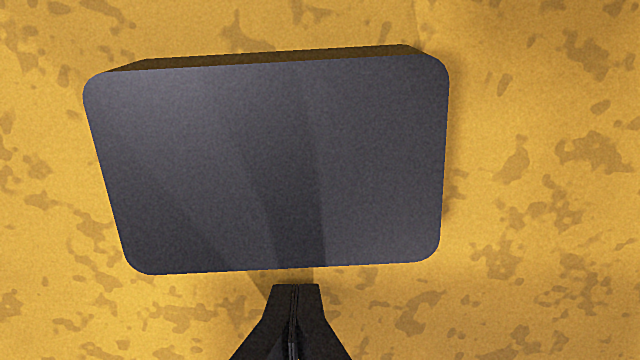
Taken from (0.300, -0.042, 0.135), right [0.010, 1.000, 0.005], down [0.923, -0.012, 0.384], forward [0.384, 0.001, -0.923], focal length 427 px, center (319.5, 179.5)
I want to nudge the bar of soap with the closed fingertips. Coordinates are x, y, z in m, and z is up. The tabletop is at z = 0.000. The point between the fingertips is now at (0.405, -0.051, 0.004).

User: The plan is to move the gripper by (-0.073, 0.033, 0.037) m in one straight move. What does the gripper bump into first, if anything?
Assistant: The bar of soap

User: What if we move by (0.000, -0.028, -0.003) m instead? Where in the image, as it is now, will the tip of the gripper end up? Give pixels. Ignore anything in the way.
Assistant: (223, 300)

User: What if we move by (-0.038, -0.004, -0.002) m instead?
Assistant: (281, 212)

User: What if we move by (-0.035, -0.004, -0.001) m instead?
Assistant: (281, 222)

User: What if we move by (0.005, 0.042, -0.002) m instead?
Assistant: (404, 310)
